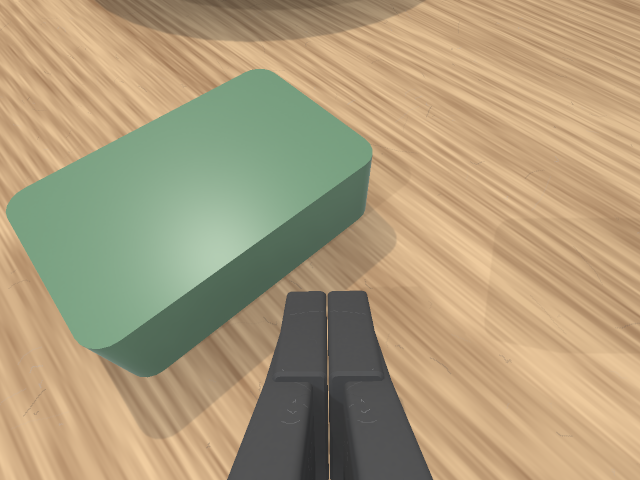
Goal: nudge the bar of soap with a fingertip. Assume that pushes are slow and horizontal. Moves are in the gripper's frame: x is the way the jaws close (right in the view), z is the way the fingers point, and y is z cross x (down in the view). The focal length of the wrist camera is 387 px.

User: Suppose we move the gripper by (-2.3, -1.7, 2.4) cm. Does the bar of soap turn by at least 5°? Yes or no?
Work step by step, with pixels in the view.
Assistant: The push goes from (327, 338) to (236, 226).
In the view, it goes mostly up.
The center of mass is at (209, 204). Projected to the push's height, it's at (203, 191).
The push's line passes through the center of mass.
Pushing up, through the center of mass, slides it with almost no turn.
Answer: No

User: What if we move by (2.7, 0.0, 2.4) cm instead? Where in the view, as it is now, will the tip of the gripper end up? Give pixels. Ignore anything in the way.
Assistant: (426, 284)

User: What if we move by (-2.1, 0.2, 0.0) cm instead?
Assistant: (232, 348)

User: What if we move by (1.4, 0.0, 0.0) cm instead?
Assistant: (391, 337)
